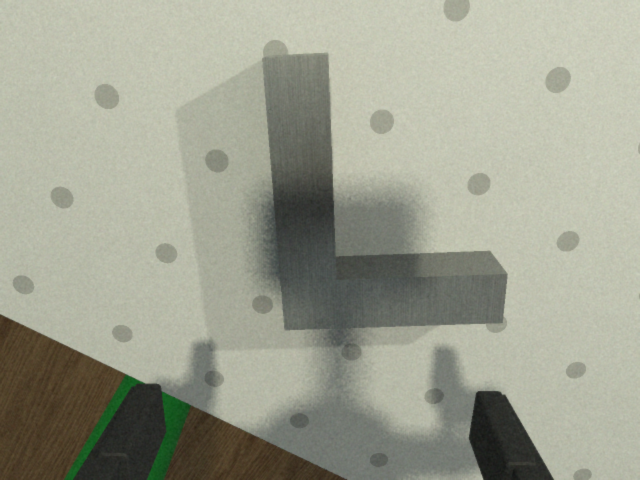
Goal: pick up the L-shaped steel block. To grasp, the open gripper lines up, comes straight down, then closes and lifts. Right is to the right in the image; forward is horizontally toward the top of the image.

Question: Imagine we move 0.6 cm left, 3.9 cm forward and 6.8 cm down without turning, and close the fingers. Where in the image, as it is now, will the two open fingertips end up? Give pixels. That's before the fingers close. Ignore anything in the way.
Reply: (186, 219) and (422, 224)

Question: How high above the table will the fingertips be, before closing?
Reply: 1.3 cm

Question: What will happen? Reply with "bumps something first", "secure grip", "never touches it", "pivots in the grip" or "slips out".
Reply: secure grip
